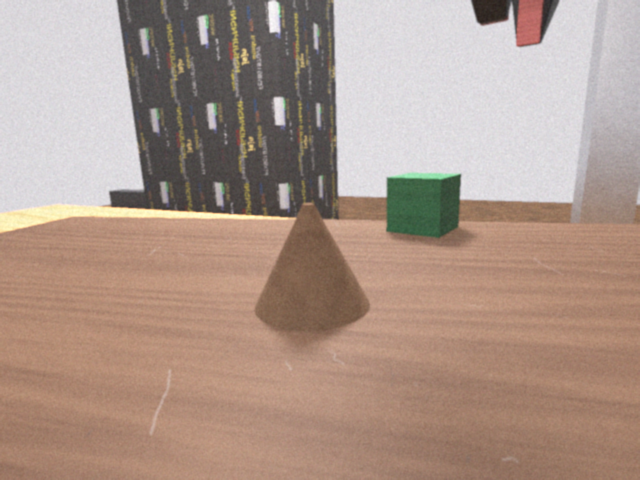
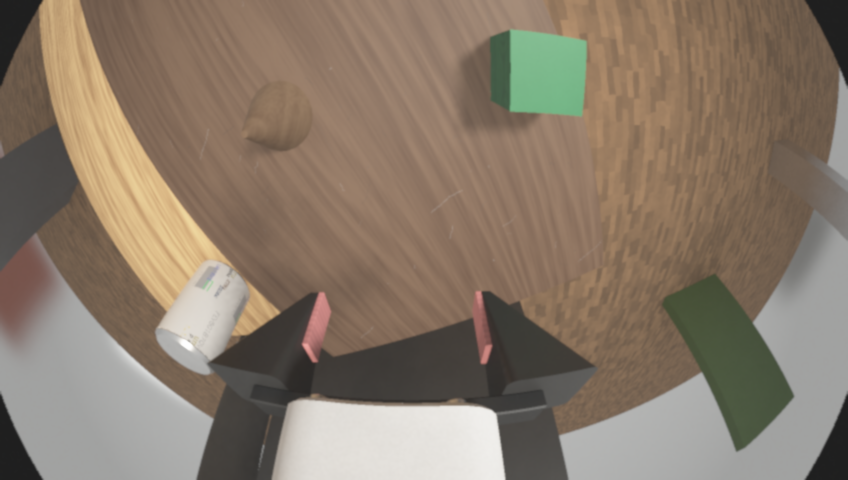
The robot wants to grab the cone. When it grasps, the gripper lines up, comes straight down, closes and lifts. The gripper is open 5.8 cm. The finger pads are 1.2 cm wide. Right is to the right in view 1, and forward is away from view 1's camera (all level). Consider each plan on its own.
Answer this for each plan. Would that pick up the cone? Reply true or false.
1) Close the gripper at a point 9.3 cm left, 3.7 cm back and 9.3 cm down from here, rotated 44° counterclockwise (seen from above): false
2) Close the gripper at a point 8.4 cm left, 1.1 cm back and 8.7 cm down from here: false
